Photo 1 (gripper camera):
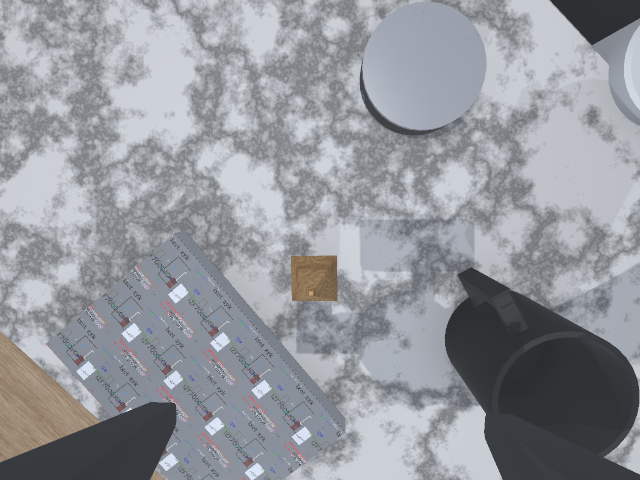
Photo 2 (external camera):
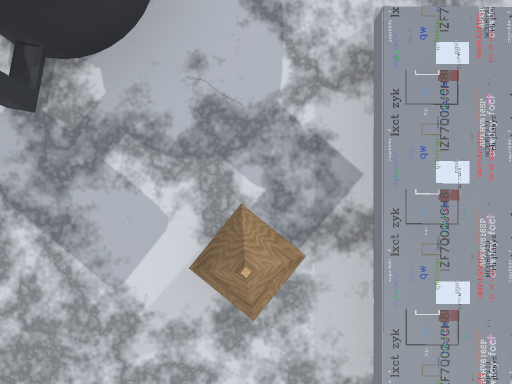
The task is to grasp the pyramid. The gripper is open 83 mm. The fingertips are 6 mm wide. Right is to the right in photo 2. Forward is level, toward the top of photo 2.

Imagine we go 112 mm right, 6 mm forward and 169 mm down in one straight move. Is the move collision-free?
Yes.
